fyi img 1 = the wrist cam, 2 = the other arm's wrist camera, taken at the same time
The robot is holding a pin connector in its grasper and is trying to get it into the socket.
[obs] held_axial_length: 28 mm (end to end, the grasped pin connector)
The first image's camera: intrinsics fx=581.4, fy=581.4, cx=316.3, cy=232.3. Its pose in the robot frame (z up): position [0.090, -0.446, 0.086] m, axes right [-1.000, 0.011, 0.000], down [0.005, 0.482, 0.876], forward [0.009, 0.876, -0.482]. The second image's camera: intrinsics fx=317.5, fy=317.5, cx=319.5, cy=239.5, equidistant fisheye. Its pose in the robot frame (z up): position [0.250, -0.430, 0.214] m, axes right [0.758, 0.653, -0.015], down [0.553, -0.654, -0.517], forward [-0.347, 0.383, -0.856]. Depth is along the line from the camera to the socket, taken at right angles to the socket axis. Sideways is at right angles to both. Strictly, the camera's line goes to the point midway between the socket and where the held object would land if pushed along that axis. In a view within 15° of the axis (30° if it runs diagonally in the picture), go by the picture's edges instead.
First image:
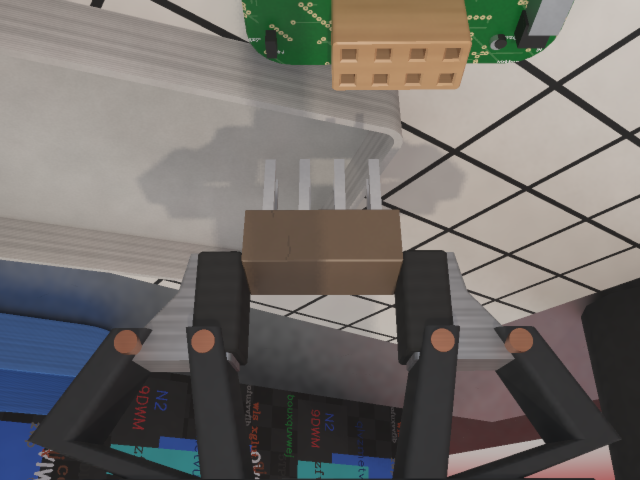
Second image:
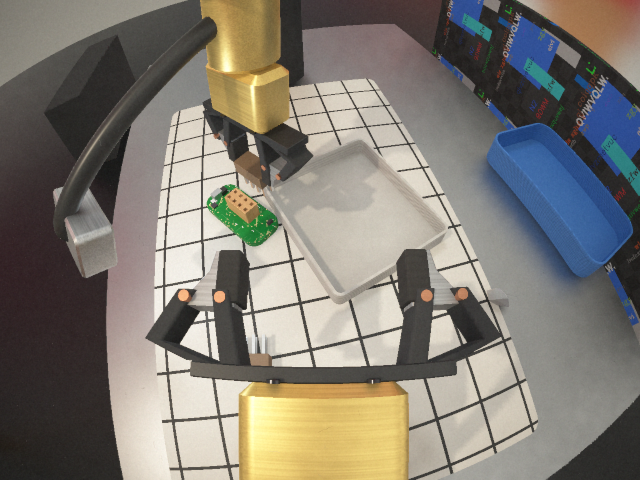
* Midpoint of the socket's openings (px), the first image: (398, 68)
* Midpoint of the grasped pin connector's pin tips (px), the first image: (322, 172)
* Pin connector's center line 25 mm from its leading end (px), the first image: (322, 264)
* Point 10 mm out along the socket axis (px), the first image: (401, 100)
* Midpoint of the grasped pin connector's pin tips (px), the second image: (259, 186)
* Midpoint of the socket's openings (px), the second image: (240, 199)
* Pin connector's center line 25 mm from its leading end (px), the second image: (254, 167)
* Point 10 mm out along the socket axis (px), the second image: (238, 193)
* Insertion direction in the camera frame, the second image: [0.02, 0.52, 0.86]
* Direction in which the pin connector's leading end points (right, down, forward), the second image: [0.03, 0.50, 0.87]
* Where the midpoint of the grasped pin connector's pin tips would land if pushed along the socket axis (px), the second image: (263, 200)
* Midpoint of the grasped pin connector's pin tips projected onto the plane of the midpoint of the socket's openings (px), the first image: (321, 106)
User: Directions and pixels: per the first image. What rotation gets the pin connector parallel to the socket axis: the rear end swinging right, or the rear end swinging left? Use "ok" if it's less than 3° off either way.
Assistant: ok
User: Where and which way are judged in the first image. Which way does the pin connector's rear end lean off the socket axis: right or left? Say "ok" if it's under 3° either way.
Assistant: ok
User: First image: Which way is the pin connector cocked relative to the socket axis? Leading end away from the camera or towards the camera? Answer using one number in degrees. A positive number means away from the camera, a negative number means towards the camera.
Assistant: 2
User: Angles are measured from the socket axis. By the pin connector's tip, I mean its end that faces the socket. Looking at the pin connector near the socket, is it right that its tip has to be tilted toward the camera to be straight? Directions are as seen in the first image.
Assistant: Yes
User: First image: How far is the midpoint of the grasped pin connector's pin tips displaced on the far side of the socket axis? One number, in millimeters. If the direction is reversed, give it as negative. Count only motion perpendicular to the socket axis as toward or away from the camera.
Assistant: 11.6
